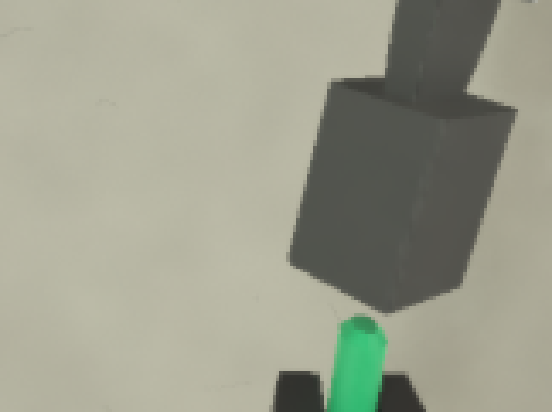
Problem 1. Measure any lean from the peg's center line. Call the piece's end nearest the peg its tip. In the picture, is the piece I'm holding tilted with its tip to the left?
Yes

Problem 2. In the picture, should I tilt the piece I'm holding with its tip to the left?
No

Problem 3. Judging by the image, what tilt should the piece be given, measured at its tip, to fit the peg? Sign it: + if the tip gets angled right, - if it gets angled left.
5°

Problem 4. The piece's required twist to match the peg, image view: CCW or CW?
CCW

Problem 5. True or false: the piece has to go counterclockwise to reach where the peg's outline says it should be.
True.
